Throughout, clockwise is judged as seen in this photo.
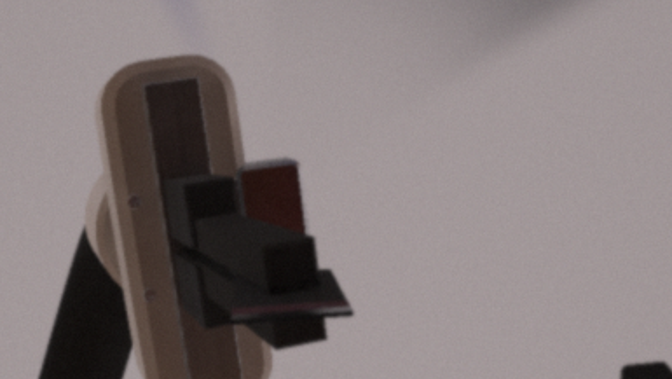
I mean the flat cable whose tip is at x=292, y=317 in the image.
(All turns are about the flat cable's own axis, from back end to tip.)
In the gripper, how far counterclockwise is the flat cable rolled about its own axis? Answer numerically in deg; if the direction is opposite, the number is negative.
-4
